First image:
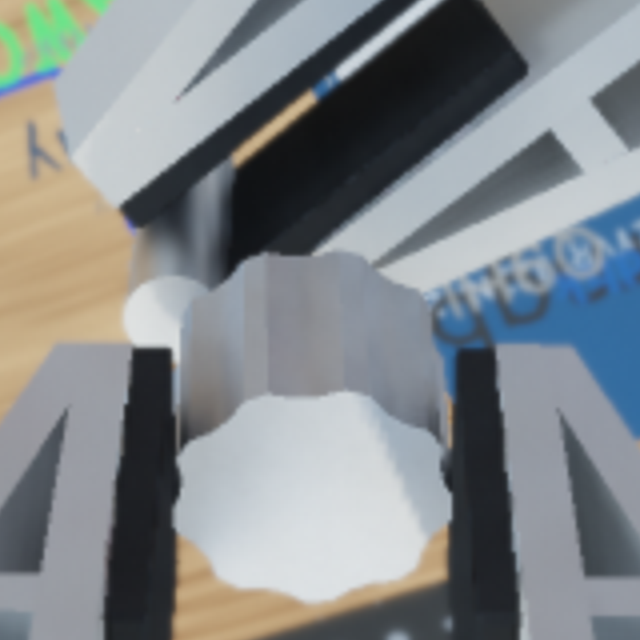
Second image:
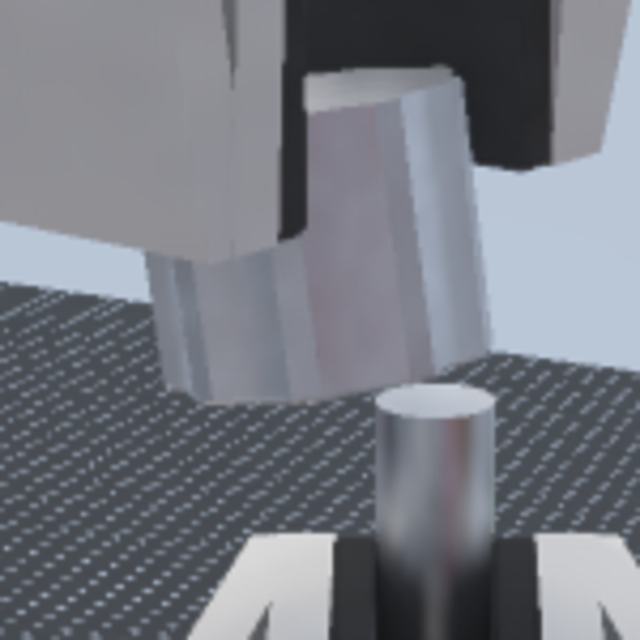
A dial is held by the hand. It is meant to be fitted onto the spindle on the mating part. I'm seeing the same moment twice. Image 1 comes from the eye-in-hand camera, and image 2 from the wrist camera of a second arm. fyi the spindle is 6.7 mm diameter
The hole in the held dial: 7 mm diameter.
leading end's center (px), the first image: (308, 352)
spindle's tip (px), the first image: (174, 319)
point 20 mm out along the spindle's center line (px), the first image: (159, 486)
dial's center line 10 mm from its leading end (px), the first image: (311, 453)
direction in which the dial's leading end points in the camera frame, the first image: [-0.02, -0.68, 0.74]
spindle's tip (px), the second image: (435, 400)
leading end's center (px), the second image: (330, 365)
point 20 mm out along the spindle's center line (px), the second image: (435, 40)
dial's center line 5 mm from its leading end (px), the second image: (317, 272)
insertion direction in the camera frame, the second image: [0.00, 0.92, 0.39]
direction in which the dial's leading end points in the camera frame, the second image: [0.12, 0.94, 0.33]
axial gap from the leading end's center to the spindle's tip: 4 mm
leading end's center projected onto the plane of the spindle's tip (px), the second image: (331, 438)
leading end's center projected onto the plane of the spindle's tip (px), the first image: (308, 321)

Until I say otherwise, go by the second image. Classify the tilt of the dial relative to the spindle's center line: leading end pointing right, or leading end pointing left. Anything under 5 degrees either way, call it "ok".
right

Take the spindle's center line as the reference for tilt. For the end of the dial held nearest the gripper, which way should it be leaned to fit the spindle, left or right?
right

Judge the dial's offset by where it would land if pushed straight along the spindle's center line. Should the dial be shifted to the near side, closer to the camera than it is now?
No

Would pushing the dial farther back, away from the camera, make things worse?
No

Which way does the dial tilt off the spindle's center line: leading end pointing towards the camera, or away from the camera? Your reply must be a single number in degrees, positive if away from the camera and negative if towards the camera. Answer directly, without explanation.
-3.9

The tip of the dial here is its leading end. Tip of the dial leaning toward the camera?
Yes
